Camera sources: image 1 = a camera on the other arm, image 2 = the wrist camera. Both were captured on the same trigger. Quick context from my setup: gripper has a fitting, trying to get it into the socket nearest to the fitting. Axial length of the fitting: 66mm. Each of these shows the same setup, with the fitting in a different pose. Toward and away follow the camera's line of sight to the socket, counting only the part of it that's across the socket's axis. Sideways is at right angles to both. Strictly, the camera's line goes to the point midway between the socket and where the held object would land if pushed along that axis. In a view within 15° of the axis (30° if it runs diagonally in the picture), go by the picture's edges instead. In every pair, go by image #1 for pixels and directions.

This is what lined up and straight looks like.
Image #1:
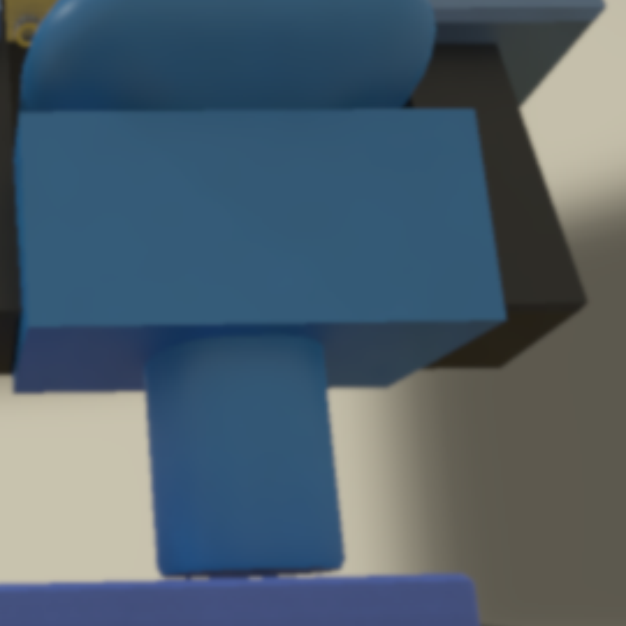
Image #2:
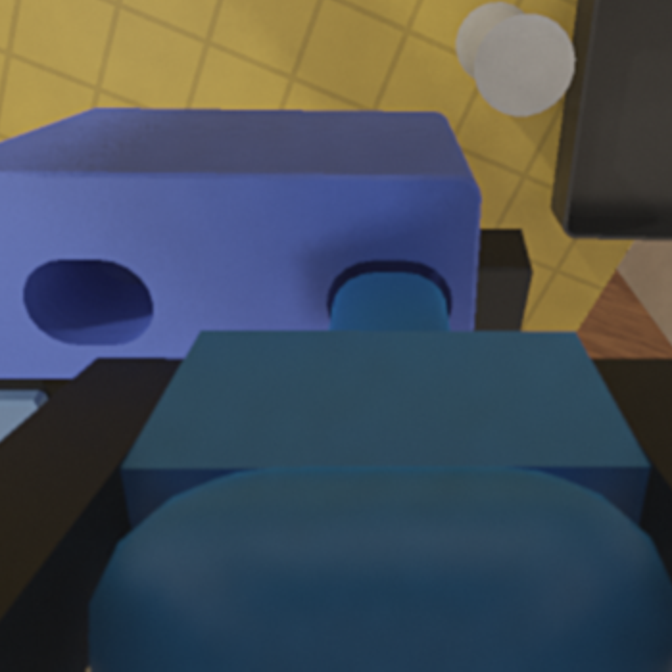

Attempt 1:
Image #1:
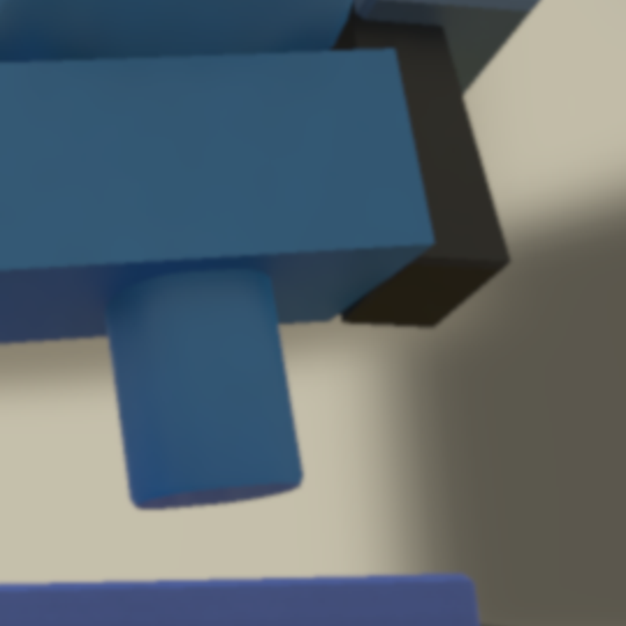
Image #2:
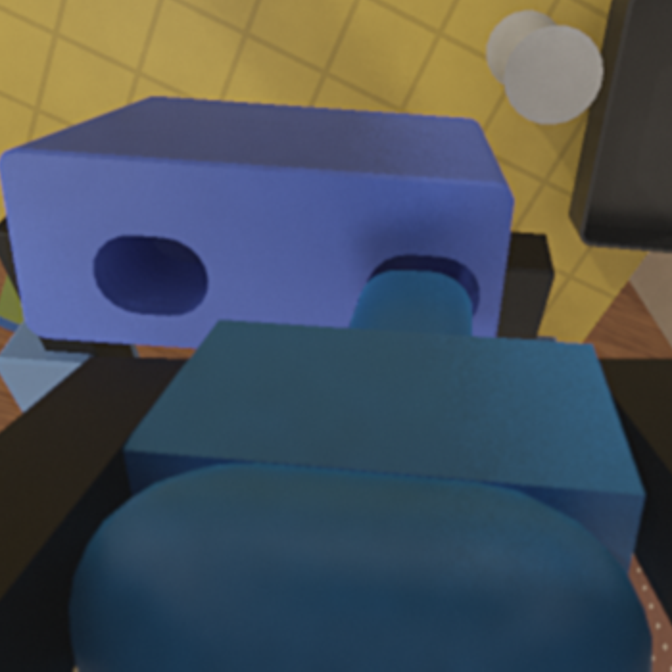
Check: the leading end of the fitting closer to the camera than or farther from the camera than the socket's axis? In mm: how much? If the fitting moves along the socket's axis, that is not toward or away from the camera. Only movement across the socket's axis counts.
2.5 mm farther
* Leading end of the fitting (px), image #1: (216, 497)
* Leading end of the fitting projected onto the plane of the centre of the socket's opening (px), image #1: (223, 589)

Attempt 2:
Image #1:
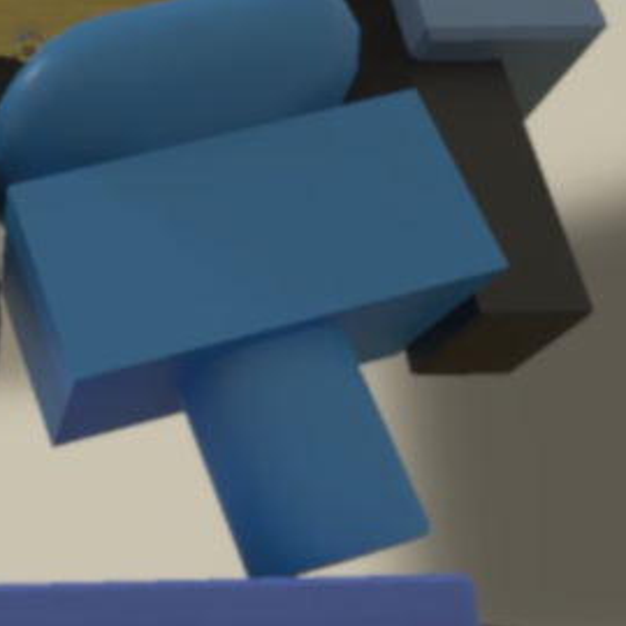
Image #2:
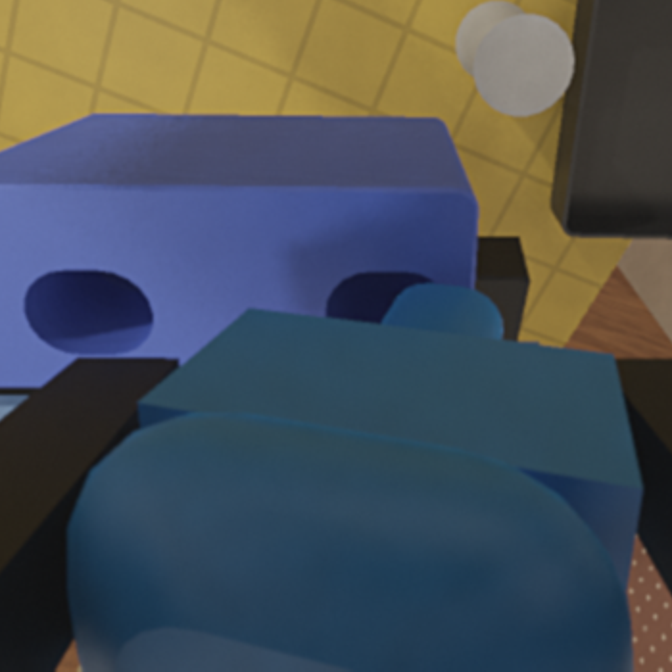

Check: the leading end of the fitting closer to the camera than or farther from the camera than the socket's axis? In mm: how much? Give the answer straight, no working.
4.4 mm farther
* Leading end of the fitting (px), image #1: (339, 561)
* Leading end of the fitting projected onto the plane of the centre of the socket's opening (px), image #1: (342, 585)

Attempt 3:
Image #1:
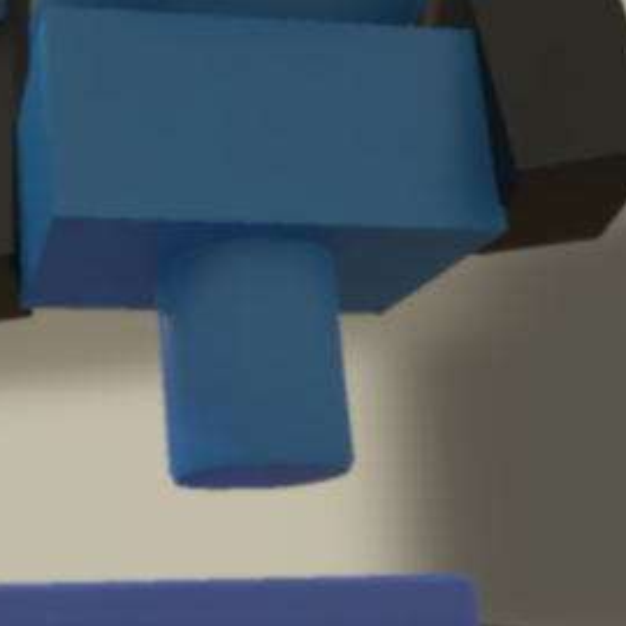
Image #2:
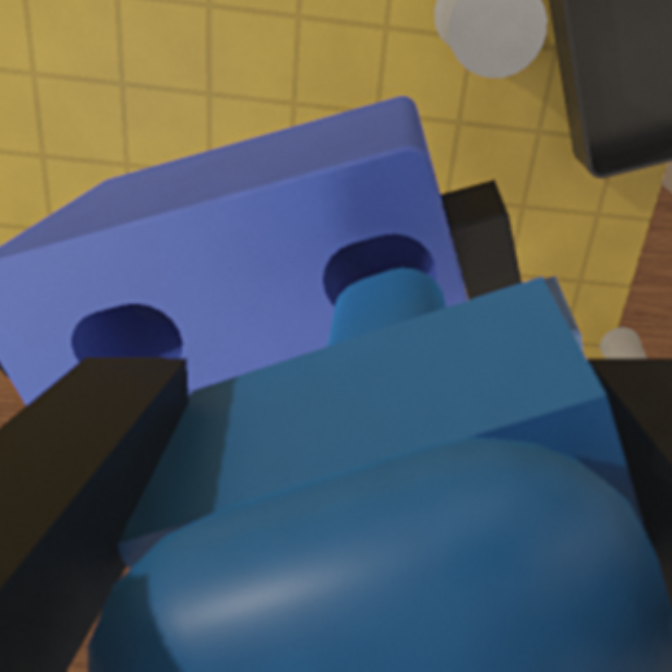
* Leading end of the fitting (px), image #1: (259, 477)
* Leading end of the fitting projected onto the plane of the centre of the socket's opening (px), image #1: (269, 586)

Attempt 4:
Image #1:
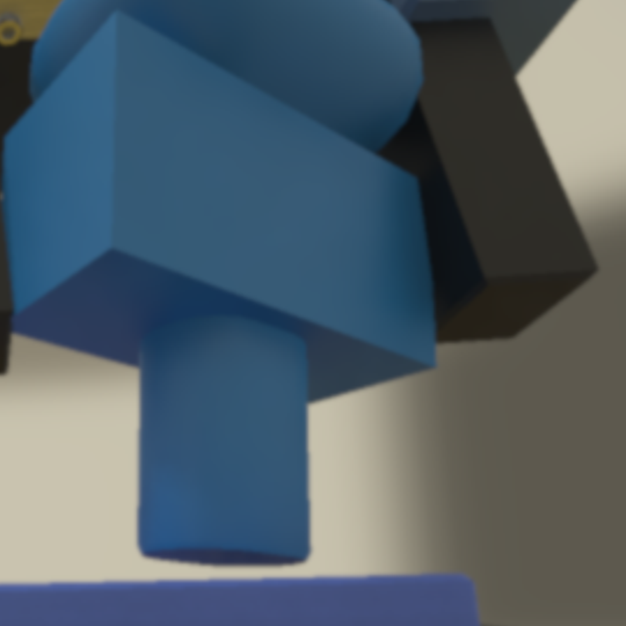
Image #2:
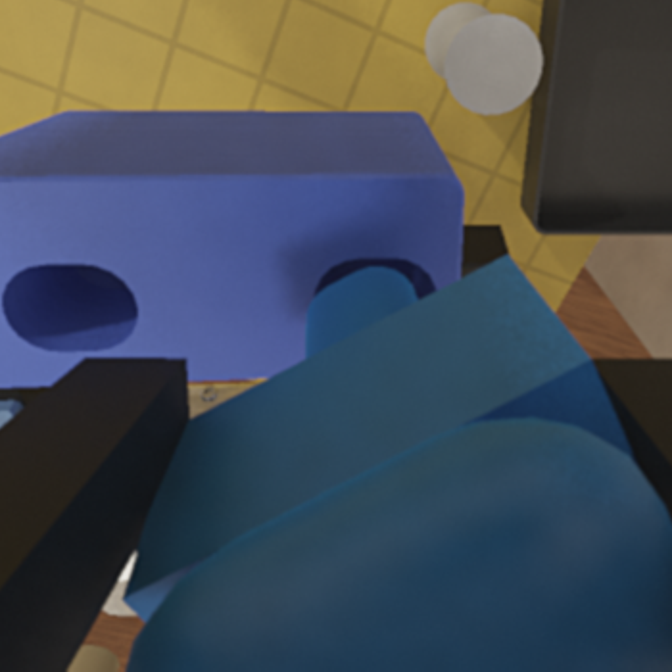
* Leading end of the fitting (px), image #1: (222, 558)
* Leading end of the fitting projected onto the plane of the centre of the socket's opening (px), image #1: (225, 588)

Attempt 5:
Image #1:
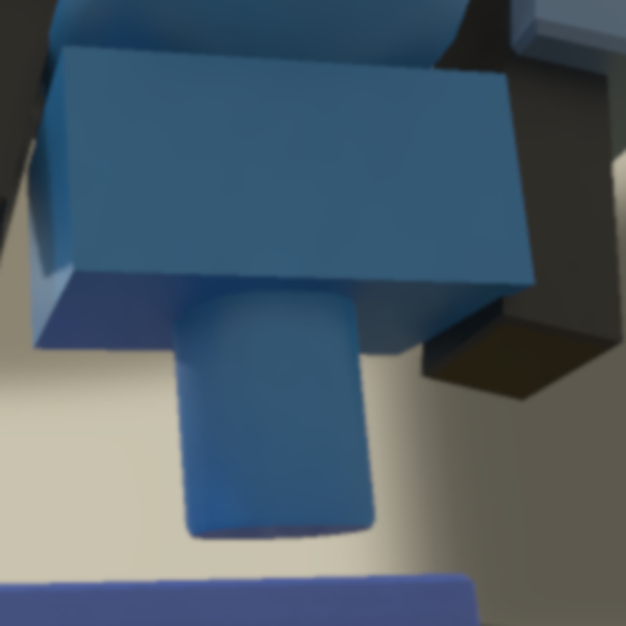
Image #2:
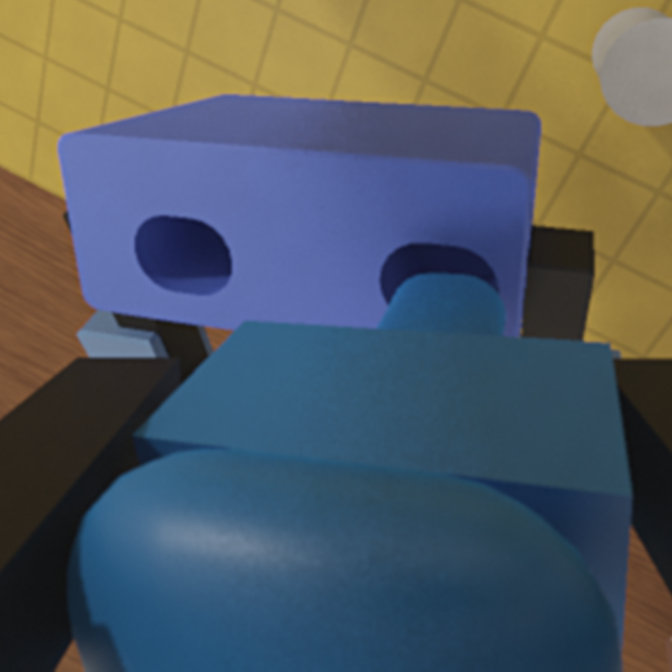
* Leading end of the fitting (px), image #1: (278, 533)
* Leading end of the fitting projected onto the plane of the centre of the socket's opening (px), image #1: (283, 586)
